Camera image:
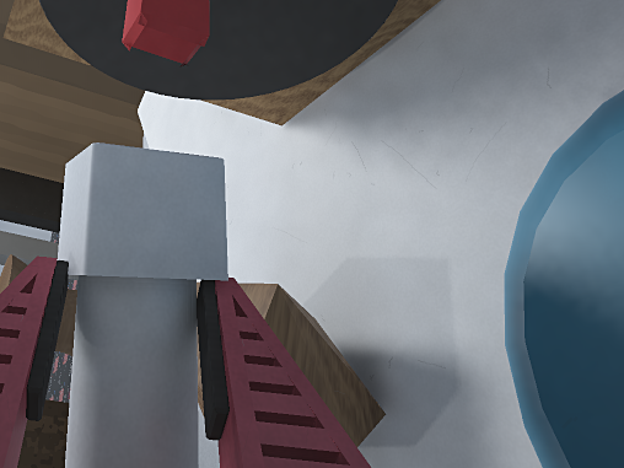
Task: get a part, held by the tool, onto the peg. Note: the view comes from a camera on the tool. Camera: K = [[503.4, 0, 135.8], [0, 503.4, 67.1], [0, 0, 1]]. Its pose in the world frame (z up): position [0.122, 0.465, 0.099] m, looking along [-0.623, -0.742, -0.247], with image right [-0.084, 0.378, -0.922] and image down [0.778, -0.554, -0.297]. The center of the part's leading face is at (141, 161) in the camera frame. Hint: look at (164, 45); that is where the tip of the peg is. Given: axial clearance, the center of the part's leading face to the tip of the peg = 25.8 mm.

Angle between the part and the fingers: 42 degrees
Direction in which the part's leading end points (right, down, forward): [0.03, -0.92, 0.38]
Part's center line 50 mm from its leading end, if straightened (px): (115, 461)
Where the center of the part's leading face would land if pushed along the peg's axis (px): (149, 66)
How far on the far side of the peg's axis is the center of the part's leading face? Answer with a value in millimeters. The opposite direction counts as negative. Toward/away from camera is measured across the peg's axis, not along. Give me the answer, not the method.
7.9
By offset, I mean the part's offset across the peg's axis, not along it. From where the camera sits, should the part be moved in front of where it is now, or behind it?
in front
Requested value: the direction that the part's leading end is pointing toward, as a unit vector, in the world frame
[-0.96, 0.24, 0.15]
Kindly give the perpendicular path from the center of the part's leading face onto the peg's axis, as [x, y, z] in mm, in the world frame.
[0.0, 8.5, 0.0]
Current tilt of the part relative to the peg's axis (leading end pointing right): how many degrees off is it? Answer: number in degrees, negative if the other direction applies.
-3
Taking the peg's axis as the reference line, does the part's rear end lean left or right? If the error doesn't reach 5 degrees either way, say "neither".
neither
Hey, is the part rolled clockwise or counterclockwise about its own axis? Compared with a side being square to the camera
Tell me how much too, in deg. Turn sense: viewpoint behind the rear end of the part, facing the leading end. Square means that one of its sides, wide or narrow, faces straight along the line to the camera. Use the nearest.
Clockwise, 21 degrees
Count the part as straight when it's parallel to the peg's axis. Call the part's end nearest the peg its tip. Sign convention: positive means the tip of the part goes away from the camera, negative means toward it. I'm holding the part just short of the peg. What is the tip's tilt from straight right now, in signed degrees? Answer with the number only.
-16
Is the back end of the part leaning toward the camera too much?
No
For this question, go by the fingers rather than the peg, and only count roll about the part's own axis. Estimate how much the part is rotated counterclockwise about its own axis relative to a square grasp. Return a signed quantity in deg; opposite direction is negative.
-18
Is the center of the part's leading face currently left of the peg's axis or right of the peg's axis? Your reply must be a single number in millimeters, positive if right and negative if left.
-3.1
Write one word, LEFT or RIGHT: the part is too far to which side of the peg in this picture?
LEFT
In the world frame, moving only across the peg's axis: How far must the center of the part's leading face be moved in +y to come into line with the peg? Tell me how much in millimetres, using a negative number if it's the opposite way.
8.5
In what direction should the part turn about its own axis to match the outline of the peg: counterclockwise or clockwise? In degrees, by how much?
0 degrees
